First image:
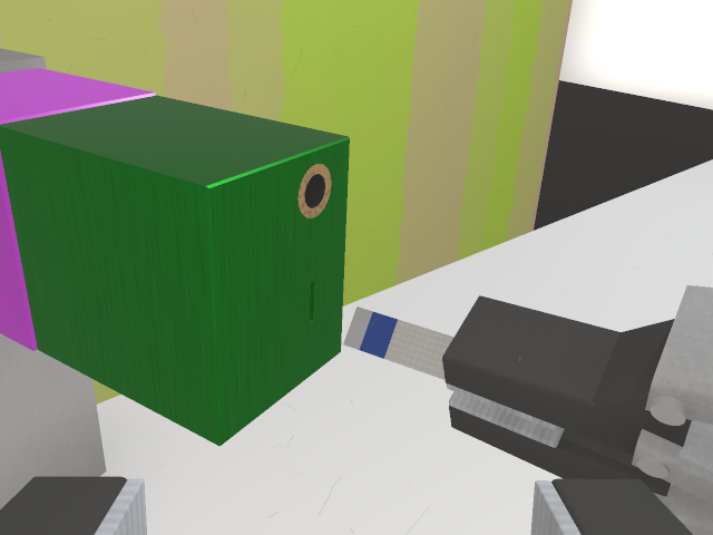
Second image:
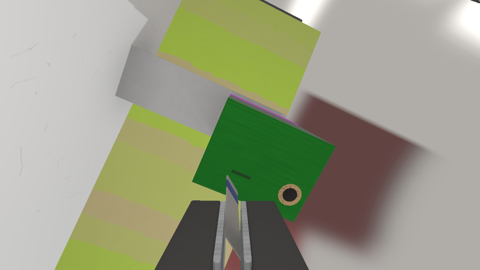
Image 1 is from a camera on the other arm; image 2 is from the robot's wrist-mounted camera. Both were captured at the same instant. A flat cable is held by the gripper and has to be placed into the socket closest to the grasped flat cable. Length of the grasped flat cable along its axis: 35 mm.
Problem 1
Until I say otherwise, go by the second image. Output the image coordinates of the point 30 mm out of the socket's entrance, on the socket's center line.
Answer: [244, 212]
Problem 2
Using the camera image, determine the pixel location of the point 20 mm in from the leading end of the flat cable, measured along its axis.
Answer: [232, 212]
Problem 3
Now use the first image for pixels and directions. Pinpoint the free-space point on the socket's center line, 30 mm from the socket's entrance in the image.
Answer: [437, 346]
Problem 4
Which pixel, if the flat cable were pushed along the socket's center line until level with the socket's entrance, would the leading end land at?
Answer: [317, 313]
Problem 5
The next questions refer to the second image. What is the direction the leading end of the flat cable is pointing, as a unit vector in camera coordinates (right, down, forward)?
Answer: [-0.04, -0.23, 0.97]
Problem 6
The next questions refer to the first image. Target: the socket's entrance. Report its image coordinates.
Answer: [313, 301]
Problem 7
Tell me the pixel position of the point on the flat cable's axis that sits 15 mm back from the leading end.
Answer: [412, 346]
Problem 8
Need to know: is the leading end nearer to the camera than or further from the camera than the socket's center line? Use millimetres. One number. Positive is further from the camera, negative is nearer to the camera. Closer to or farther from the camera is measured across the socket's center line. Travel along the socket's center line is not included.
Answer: 3.5
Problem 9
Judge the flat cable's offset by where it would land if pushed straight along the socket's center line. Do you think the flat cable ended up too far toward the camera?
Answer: No
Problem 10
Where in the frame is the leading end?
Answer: [350, 325]
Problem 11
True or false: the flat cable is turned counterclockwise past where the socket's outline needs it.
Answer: False
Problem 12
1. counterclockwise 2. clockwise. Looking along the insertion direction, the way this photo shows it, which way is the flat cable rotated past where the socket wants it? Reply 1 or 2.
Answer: 2
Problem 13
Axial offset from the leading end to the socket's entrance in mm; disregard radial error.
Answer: 8.8 mm
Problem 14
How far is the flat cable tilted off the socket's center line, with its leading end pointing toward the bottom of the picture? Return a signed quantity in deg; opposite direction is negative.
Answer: 2
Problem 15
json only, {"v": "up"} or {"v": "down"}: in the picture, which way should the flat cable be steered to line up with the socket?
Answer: {"v": "up"}
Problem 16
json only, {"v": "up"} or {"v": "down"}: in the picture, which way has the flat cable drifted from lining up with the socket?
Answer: {"v": "down"}
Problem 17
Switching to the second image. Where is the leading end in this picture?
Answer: [232, 183]
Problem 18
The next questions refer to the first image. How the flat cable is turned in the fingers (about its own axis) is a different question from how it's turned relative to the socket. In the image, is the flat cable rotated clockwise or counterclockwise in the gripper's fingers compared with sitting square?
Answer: counterclockwise
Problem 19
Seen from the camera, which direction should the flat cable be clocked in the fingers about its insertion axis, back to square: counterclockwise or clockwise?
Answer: clockwise
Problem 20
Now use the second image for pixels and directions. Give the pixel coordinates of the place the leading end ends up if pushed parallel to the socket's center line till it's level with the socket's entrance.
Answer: [232, 175]
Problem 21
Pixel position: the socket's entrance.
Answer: [241, 174]
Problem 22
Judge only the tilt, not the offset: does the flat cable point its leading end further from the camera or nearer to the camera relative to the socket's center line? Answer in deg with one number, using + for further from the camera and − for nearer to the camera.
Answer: -1
